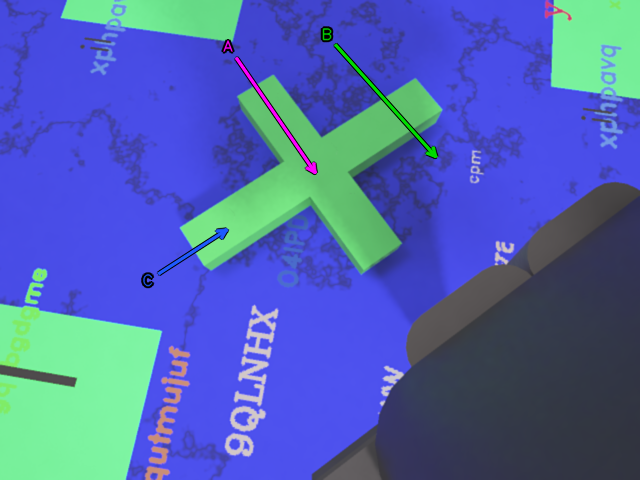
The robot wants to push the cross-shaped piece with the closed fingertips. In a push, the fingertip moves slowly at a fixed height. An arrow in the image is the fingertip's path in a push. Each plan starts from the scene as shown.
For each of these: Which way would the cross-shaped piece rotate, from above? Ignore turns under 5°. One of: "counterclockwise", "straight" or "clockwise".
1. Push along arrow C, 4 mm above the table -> straight
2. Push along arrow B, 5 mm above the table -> clockwise
